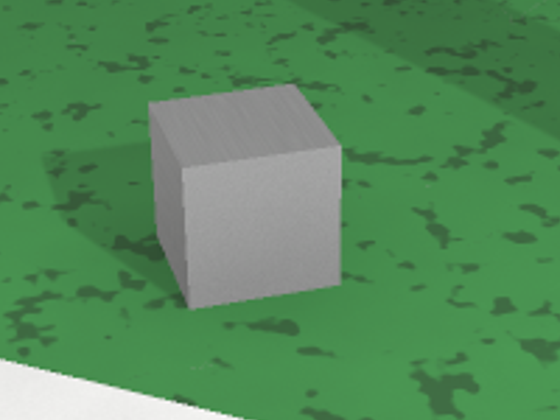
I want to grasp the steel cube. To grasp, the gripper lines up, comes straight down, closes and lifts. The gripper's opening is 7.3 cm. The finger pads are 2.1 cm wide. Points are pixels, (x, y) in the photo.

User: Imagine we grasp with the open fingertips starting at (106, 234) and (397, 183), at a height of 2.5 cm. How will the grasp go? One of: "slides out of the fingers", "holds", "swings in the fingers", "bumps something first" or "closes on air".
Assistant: holds
